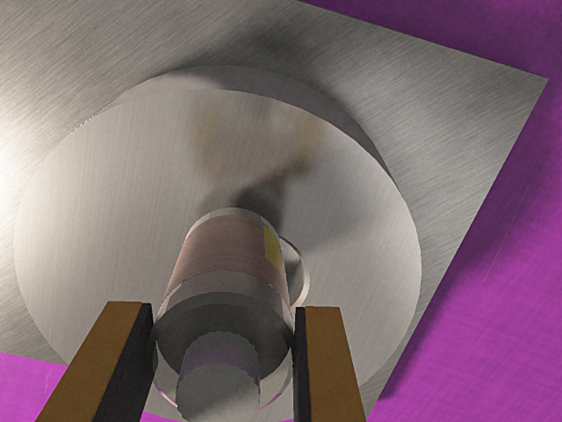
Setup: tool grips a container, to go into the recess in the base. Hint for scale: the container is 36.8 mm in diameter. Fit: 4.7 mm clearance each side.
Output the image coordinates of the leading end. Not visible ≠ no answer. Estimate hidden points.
[233, 252]
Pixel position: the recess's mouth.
[249, 280]
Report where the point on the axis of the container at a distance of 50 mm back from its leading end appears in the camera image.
[225, 325]
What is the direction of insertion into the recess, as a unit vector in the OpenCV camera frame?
[0.01, -0.45, 0.89]
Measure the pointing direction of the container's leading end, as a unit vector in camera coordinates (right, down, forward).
[-0.05, -0.31, 0.95]
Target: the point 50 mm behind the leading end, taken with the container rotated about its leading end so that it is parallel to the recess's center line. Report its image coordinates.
[215, 347]
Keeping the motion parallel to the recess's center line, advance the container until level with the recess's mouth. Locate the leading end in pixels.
[235, 238]
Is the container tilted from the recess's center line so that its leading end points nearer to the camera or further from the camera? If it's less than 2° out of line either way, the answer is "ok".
Further
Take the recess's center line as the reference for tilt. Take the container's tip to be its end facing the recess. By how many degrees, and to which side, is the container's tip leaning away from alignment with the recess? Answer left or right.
2 degrees, left
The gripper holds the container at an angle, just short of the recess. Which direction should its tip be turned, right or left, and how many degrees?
Right, 2 degrees
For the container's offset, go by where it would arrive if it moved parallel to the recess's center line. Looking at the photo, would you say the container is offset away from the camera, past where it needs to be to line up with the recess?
No
